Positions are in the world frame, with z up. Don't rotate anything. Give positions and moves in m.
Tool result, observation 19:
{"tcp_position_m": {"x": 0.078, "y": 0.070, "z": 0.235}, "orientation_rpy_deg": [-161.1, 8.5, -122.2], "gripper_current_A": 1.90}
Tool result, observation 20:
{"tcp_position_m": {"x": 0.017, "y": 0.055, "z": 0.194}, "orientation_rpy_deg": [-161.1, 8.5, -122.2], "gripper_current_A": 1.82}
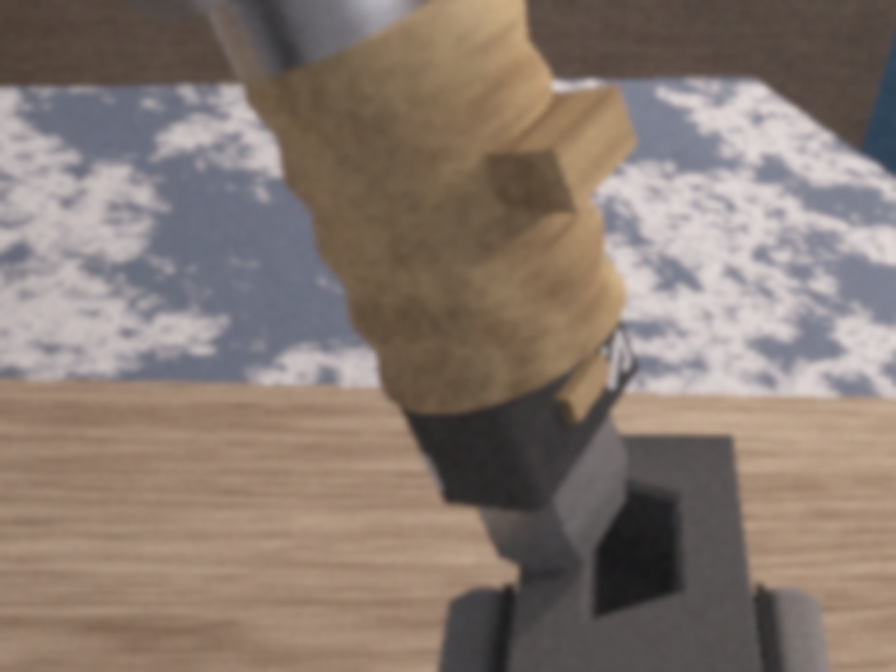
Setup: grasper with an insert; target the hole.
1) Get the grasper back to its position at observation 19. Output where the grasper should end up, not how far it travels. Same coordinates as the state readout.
{"x": 0.078, "y": 0.070, "z": 0.235}
